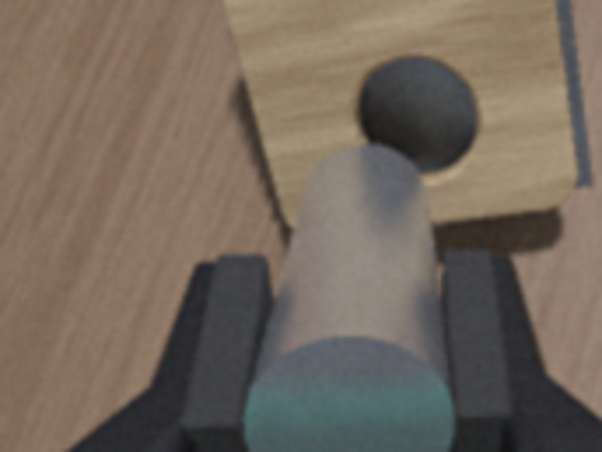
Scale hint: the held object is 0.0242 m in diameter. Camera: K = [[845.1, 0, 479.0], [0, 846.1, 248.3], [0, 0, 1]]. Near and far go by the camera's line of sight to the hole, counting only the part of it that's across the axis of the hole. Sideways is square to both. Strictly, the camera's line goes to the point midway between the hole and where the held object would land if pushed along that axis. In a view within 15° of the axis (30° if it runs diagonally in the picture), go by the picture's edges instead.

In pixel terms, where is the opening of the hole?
[415, 122]
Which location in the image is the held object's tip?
[367, 204]
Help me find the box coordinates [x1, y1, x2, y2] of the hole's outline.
[353, 59, 477, 182]
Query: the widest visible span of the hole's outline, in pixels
127
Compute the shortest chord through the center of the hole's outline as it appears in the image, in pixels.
120
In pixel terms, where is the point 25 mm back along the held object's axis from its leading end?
[363, 256]
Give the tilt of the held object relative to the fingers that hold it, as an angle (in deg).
18
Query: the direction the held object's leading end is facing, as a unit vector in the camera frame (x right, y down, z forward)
[-0.10, -0.40, 0.91]
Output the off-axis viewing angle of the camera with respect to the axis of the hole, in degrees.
18
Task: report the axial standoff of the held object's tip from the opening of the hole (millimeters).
5.8
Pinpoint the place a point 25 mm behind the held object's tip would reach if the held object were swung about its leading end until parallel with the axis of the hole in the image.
[336, 257]
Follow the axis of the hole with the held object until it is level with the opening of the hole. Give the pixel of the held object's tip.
[372, 193]
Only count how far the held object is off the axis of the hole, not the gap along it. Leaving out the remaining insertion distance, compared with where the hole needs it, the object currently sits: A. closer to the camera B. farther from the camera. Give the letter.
B
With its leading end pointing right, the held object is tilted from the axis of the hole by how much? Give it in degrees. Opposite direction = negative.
-9
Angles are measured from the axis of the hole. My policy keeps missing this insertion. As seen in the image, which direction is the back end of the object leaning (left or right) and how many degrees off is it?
Right, 9 degrees
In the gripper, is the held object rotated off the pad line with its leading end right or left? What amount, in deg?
0 deg
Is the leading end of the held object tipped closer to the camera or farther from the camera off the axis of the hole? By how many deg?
5 deg farther
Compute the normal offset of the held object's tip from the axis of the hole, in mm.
17.4
